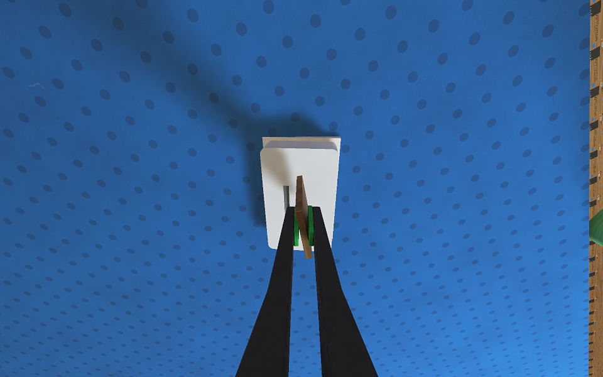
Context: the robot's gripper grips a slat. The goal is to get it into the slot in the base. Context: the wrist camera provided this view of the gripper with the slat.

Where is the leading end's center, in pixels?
x=303, y=196
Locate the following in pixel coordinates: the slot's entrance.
x=286, y=204
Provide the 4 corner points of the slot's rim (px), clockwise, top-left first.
x=283, y=185, x=288, y=186, x=289, y=221, x=284, y=221
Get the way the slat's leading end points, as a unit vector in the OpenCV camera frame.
[0.00, -0.46, 0.89]
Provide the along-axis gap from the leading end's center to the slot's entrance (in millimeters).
10.6
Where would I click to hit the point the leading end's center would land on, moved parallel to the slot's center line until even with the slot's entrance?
x=304, y=188
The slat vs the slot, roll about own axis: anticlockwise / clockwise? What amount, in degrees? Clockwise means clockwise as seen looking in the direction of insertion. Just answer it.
10° anticlockwise
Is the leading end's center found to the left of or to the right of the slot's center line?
right
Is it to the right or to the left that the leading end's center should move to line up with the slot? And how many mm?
9.5 mm left
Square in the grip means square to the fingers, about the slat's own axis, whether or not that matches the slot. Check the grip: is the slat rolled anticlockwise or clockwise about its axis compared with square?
anticlockwise
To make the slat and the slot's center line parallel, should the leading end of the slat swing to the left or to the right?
right
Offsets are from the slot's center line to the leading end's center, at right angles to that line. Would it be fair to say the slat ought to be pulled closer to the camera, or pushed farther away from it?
pushed
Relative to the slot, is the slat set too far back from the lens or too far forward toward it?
Too far forward toward the lens, 14.8 mm.
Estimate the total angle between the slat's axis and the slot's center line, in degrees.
4
